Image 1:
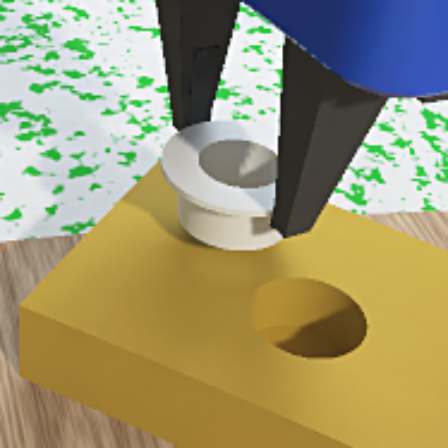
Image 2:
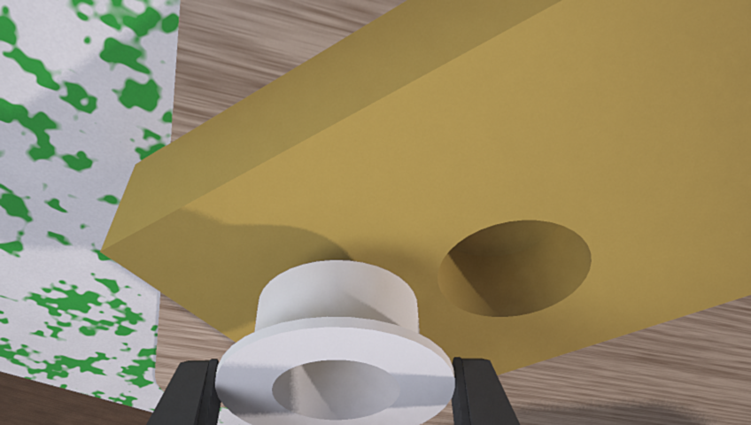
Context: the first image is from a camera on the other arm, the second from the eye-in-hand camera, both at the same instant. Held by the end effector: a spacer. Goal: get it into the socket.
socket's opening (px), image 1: [308, 316]
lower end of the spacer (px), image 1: [233, 214]
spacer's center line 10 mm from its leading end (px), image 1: [237, 187]
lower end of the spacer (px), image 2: [338, 310]
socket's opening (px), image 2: [513, 272]
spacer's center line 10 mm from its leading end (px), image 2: [337, 352]
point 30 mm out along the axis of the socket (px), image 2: [543, 398]
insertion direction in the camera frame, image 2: [-0.02, -0.71, 0.70]
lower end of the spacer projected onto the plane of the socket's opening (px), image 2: [339, 278]
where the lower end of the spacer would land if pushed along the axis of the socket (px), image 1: [230, 237]

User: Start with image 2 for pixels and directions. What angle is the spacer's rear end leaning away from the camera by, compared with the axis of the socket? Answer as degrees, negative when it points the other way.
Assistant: +1

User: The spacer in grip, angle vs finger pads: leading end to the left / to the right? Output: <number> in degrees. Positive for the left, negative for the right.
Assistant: 0

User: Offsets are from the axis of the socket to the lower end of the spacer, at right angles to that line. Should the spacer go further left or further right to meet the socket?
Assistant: right

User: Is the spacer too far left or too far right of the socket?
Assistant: left

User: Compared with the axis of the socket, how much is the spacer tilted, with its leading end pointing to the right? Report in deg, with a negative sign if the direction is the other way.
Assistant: 0
